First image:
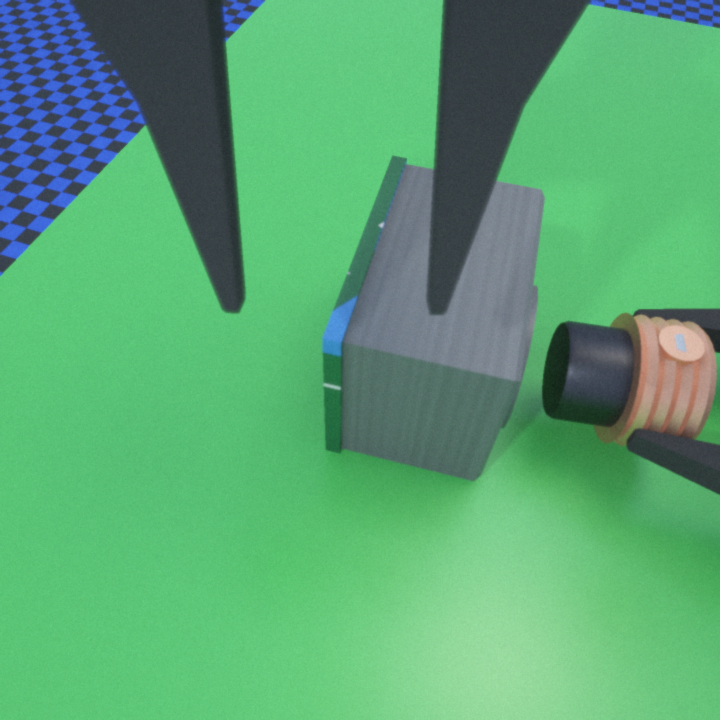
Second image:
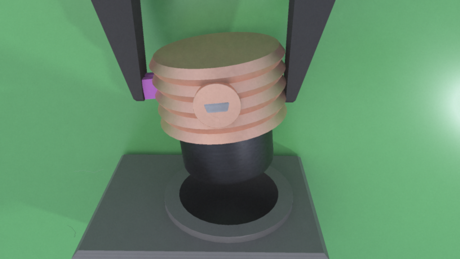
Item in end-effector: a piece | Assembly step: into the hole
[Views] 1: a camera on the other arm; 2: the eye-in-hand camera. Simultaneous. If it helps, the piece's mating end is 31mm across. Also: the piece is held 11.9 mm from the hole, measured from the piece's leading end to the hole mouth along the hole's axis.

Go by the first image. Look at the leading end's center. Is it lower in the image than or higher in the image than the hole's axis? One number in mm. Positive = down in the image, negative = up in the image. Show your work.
Leading end at [555, 369], hole at [518, 357]
Gap along the axis ≈ 11.9 mm
Pushed straight in, it lands at [516, 360]
Its miss has a component of 3.5 px down in the image
Scale that way ≈ 3.2 px/mm
Offset = 3.5 / 3.2 = 1.1 mm
Final answer: +1.1
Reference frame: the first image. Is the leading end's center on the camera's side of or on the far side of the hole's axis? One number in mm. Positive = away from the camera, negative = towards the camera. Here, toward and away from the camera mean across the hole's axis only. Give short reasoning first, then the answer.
The first image: leading end at [555, 369], hole at [518, 357]
The second image: leading end at [228, 159], hole at [228, 190]
Let g be the gap along the axis, d the offset away from the first image's camera, and s the offset downward in the first image
s ≈ 1.1 mm
In the first image it looks 11.7 mm out along the axis: 0.99 g - 0.11 d = 11.7
In the second image it looks 0.0 mm across the axis (right is positive): -0.62 d + 0.78 s = 0.0
Solving: g = 12.0 mm, d = 1.4 mm
Final answer: +1.4
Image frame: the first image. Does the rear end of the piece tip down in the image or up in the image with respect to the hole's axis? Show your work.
Leading end at [555, 369]
30 mm back along its center line: [652, 383]
If it were straight, that would be at [653, 391]
The difference has a component of 7.1 px up in the image
At about 3.26 px/mm, that's 7.1 / 3.26 = 2.2 mm
Its rear end leans asin(2.2 / 30) = 4° that way, so its leading end points down in the image
Final answer: up
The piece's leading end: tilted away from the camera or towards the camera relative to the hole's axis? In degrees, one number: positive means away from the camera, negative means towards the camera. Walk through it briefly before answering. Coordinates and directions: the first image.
Leading end at [555, 369]
30 mm back along its center line: [652, 383]
If it were straight, that would be at [653, 391]
The difference has a component of 2.4 px away from the camera
At about 1.09 px/mm, that's 2.4 / 1.09 = 2.2 mm
Its rear end leans asin(2.2 / 30) = 4° that way, so its leading end points towards the camera
Final answer: -4
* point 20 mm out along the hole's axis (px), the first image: [582, 371]
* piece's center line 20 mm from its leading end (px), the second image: [222, 107]
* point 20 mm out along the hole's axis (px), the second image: [229, 142]
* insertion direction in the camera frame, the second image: [-0.01, 0.88, 0.48]
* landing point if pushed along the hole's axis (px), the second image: [228, 187]
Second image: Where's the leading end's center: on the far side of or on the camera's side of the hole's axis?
far side
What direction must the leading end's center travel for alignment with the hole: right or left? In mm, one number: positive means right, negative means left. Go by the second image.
0.0
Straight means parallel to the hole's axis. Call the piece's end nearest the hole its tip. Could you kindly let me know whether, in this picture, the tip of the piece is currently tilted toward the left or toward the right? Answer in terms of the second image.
The tip is tilted toward the right.
